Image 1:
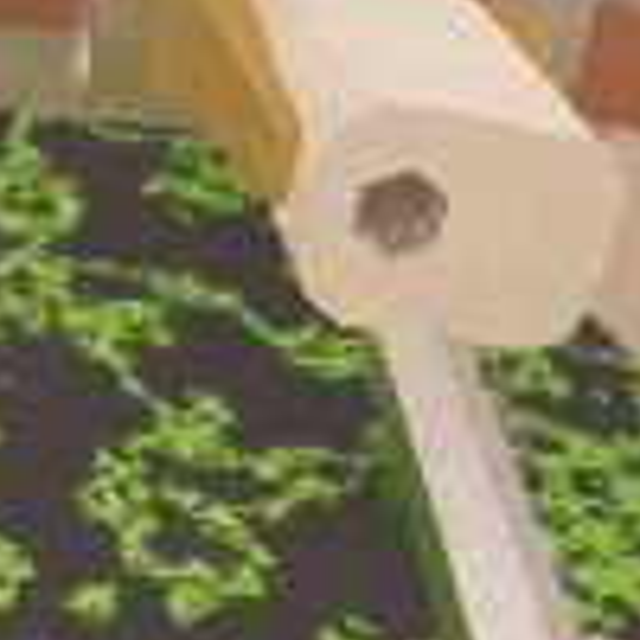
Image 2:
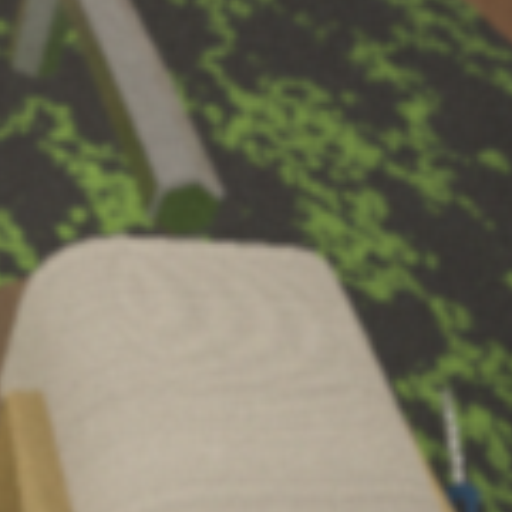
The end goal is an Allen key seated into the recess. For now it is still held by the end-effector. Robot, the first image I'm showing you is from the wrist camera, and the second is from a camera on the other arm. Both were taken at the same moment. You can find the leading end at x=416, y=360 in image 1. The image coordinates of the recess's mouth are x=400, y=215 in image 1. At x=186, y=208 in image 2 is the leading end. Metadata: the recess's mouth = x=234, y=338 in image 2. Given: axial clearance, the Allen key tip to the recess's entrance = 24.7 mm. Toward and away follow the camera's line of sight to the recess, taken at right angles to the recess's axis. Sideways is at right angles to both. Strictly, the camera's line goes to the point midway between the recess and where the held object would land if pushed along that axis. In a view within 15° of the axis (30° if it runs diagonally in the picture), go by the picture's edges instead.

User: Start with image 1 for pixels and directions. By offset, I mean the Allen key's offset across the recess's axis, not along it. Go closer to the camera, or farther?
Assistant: Closer.
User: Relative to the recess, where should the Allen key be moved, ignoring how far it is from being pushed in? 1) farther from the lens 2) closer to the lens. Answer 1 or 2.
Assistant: 2
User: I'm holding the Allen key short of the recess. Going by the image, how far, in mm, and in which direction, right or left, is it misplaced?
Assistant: 5.0 mm, left
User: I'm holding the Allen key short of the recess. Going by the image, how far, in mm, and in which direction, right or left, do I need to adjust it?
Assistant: 5.0 mm, right
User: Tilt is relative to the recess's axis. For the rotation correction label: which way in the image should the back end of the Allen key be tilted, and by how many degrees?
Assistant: Right, 2°
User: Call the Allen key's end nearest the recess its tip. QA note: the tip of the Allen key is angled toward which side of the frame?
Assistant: Right
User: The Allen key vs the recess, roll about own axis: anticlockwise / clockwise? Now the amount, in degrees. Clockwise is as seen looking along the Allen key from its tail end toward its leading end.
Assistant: Anticlockwise, 3°
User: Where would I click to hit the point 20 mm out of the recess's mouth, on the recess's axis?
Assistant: x=449, y=307
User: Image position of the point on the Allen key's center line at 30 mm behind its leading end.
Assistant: x=485, y=561
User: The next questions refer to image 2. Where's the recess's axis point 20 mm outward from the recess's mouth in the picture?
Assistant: x=179, y=209
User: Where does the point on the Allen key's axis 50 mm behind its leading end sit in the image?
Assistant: x=97, y=6
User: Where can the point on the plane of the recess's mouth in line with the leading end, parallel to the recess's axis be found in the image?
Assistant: x=251, y=363
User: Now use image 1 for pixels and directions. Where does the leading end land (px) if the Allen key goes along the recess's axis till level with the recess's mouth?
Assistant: x=360, y=240
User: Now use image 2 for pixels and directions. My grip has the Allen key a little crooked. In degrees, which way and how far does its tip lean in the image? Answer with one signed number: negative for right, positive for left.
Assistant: 2°
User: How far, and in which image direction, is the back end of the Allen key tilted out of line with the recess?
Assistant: 2° to the right
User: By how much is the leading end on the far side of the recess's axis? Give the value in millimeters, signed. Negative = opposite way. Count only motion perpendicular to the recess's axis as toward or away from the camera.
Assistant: 5.0
